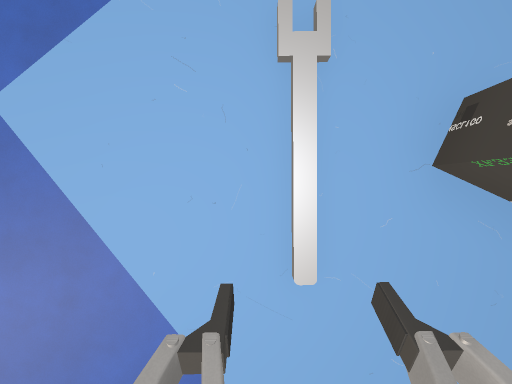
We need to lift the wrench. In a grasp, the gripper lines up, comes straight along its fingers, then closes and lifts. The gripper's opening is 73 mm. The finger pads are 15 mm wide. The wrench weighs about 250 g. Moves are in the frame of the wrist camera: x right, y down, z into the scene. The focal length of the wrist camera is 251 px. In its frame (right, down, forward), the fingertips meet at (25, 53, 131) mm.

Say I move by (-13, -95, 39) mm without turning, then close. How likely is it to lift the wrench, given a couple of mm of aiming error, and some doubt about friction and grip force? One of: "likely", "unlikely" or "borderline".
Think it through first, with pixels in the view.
Open fingertips: (220, 130) and (328, 129)
Their height above the table: 7 mm
Way in: clear.
The fingers overlap it by 6 mm from their tips.
Width at the pads: 15 mm
Once gripped, the pads press on it head-on.
Weight: about 250 g
Center of mass: (303, 132)
The pads can hold that.
Answer: likely
